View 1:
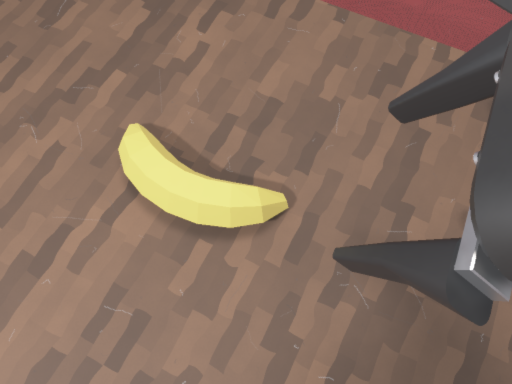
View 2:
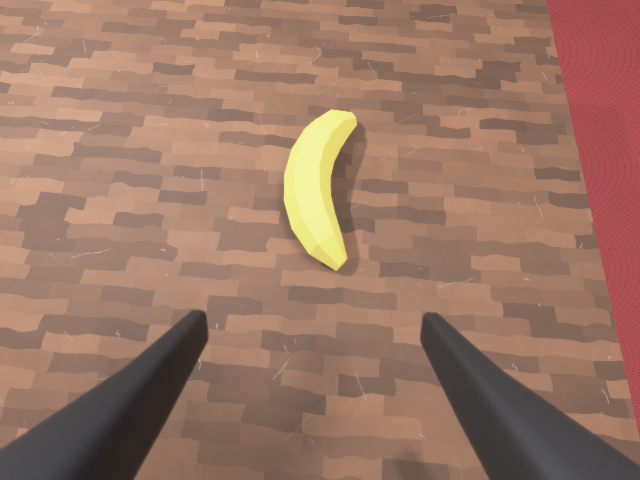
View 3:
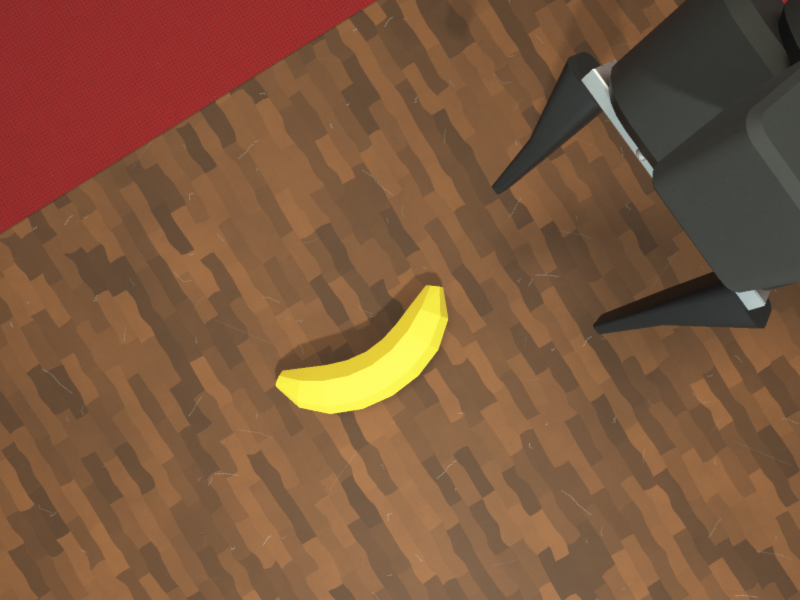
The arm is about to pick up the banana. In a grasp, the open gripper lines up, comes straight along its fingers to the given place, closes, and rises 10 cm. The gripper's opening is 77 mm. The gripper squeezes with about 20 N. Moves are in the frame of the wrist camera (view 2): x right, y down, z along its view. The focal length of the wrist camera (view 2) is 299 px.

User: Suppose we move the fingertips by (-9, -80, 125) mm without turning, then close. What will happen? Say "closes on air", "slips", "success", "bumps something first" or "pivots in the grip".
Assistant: success
